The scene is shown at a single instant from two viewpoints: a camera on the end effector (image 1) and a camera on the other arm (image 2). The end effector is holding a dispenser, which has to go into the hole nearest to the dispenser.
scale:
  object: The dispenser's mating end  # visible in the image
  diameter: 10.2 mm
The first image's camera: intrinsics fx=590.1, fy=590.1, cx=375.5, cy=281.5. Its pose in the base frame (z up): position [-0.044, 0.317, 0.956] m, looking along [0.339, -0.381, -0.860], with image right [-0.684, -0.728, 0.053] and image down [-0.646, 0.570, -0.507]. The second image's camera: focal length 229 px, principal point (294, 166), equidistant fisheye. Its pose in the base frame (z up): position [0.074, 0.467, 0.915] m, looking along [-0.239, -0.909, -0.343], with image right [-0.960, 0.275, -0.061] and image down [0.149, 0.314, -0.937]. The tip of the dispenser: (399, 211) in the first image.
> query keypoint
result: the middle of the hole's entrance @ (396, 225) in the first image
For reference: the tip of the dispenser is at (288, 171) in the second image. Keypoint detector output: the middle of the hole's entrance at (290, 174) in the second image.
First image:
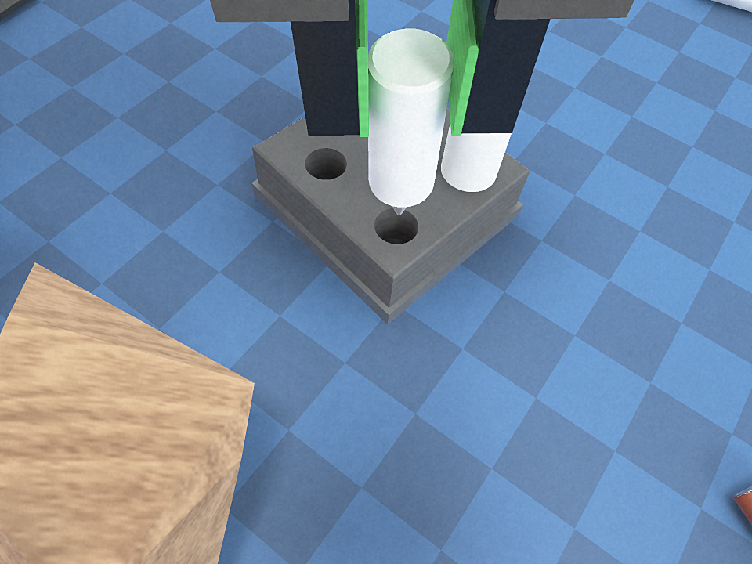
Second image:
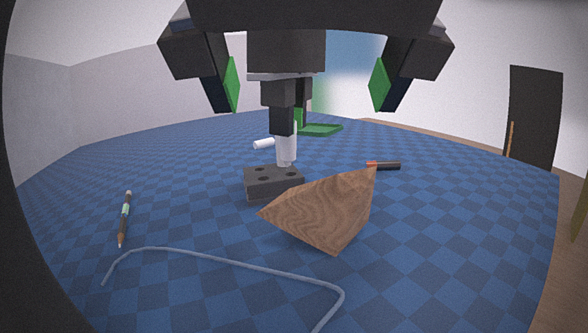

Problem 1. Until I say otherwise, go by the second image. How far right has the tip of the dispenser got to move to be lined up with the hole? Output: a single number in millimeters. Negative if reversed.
3

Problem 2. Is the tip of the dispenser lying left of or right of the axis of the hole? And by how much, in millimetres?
left, 3 mm

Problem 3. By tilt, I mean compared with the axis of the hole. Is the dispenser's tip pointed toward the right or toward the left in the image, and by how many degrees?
Toward the left, 4.1°

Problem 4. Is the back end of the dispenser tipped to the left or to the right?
right

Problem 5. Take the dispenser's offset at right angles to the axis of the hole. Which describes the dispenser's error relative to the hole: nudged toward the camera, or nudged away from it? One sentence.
It's nudged away from the camera.

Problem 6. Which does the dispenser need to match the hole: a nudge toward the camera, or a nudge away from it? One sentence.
It needs a nudge toward the camera.

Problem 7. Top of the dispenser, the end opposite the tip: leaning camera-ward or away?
Camera-ward
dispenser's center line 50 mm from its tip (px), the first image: (408, 84)
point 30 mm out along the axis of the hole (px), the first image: (406, 151)
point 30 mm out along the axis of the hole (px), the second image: (288, 147)
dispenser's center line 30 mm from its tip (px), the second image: (288, 146)
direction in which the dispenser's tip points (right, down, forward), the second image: [-0.02, 0.90, 0.43]
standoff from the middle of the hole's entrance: 2 mm
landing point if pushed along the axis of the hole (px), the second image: (288, 173)
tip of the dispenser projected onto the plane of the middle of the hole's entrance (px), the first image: (398, 216)
